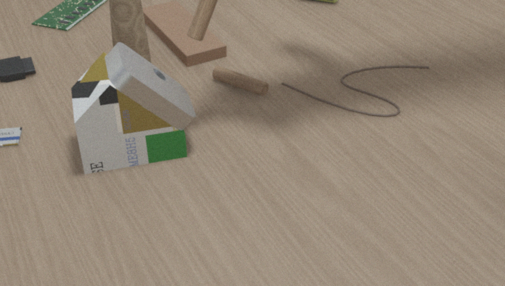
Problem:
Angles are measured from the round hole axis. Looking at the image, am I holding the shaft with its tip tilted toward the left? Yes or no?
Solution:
No
